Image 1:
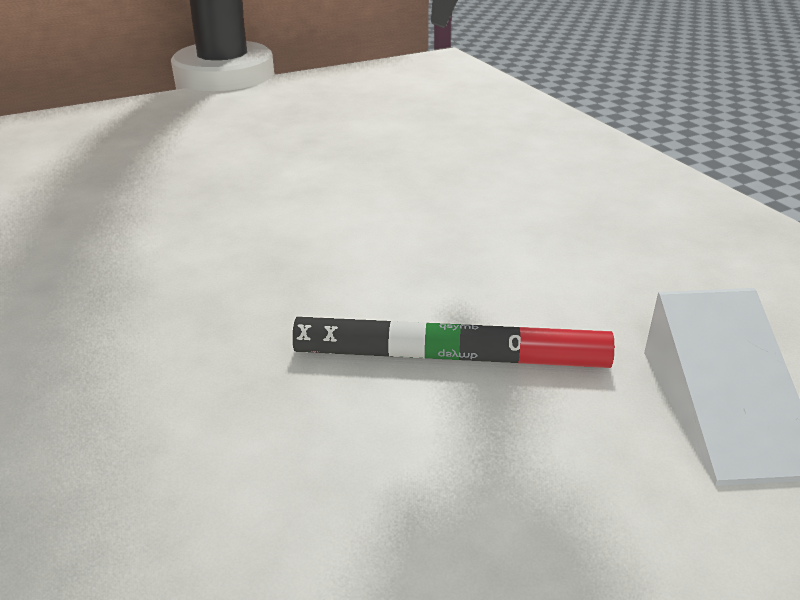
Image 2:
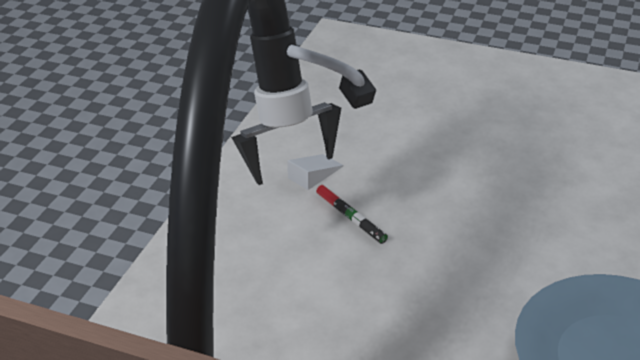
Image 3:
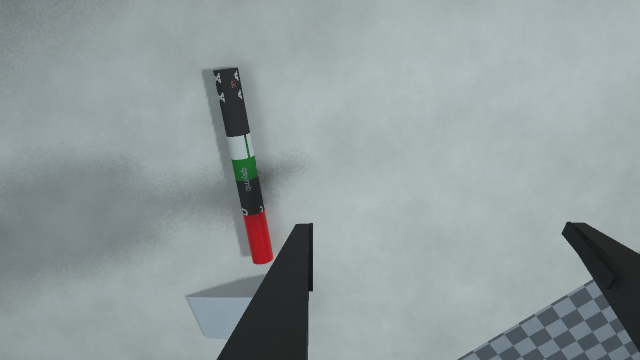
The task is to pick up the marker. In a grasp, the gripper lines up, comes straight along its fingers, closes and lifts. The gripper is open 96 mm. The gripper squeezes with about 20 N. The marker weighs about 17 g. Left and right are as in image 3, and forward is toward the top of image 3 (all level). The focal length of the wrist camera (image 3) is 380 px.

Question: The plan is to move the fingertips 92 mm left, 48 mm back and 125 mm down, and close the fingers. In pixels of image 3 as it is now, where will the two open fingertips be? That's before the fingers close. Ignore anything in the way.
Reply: (187, 214) and (319, 214)

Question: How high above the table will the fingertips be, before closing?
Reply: 8 mm

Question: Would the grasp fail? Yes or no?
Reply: No

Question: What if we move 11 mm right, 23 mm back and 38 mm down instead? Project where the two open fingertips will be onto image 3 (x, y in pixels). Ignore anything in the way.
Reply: (336, 236) and (530, 235)
